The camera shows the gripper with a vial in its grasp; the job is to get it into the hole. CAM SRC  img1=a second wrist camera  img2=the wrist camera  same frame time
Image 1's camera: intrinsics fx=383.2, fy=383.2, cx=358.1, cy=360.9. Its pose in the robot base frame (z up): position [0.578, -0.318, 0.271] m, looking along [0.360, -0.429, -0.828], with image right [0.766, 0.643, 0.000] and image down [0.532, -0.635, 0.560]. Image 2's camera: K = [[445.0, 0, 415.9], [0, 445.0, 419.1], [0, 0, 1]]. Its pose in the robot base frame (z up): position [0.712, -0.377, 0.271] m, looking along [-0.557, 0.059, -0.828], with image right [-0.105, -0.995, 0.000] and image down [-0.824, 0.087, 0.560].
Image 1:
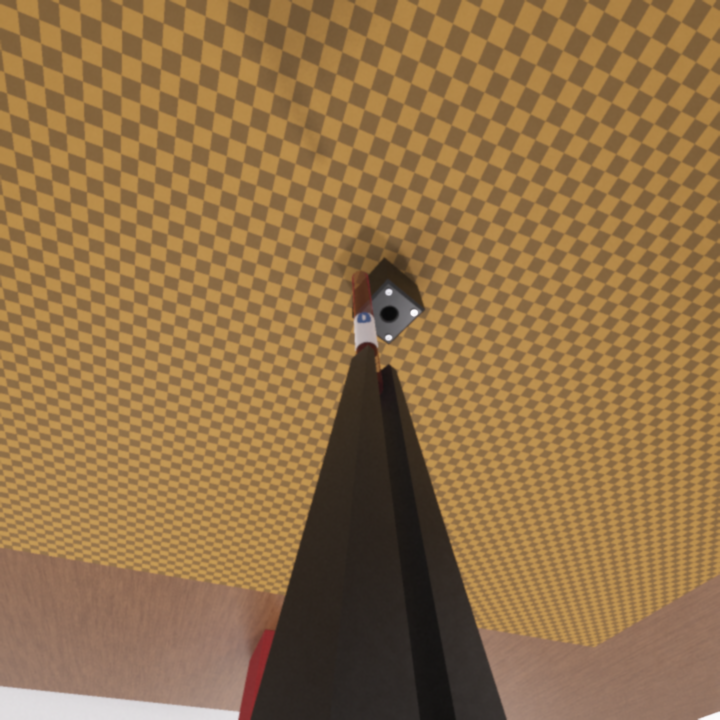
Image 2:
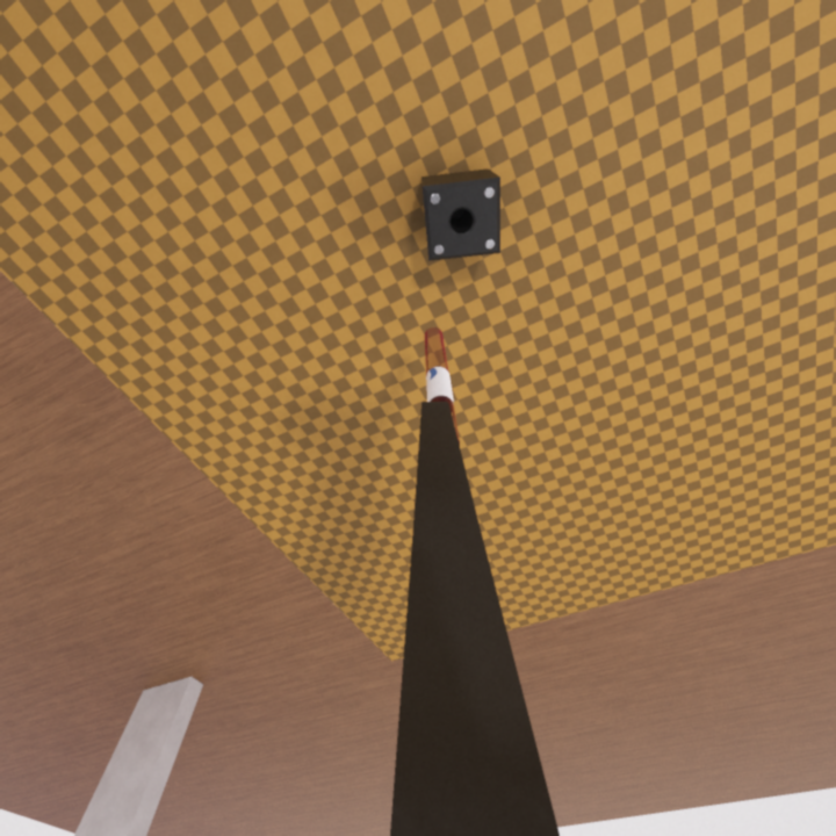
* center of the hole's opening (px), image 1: x=389, y=314
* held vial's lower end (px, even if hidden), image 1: x=360, y=277
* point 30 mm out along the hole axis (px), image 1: x=392, y=337
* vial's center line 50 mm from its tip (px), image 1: x=364, y=327
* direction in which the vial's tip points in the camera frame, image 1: [-0.04, -0.59, 0.80]
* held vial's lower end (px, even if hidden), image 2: x=433, y=335
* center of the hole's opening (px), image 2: x=461, y=221
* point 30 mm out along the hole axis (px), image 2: x=467, y=235
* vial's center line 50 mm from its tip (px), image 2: x=438, y=383
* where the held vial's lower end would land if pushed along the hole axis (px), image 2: x=431, y=308
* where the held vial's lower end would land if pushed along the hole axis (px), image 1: x=359, y=255

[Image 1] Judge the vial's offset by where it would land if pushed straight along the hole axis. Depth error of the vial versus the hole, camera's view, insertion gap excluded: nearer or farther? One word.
nearer

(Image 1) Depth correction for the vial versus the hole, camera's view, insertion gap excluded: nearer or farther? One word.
farther

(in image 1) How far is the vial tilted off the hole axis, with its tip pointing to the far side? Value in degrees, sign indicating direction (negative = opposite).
-3

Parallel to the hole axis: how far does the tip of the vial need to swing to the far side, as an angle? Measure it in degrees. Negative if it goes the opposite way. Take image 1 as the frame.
+3

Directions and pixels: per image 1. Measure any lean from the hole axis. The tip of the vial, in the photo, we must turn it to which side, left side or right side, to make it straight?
right

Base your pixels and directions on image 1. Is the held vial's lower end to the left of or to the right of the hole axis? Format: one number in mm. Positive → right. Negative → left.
-15

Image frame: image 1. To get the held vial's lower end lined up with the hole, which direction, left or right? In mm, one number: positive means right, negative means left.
+15
